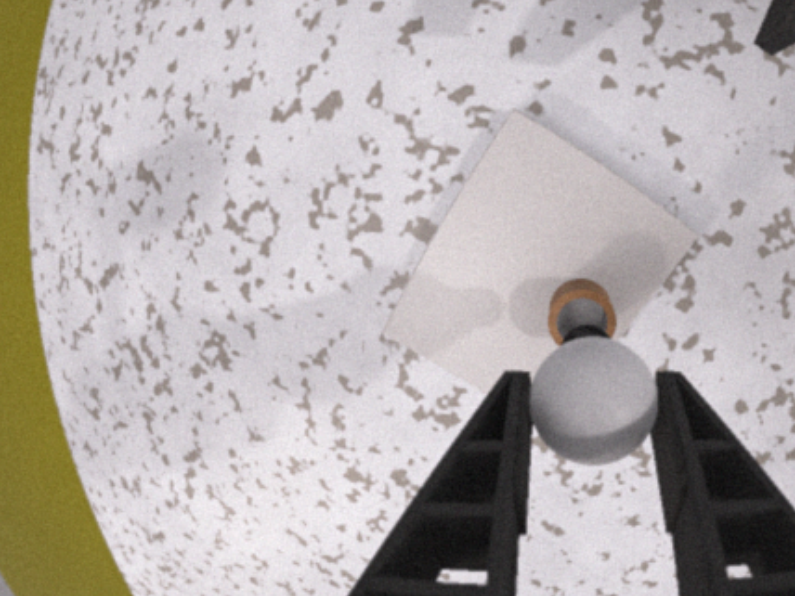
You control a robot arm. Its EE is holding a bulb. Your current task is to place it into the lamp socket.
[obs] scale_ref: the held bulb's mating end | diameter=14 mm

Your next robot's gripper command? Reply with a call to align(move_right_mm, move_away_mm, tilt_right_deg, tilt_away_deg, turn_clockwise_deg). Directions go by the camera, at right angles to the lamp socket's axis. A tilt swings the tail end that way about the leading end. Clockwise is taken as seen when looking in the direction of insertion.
align(-0.4, -0.4, 0, 0, 0)

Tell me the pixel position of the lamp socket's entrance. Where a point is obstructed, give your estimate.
[582, 322]

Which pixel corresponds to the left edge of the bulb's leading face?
[561, 351]

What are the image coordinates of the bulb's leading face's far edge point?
[589, 371]

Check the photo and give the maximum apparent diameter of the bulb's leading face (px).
51

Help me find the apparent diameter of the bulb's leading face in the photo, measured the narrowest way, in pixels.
48

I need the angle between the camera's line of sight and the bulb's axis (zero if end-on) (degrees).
21.3

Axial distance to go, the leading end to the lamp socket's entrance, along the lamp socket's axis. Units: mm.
20.0 mm

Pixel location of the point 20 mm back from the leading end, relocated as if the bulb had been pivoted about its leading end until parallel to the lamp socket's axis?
[590, 380]

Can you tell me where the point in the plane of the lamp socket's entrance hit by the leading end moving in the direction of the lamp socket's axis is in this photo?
[583, 323]
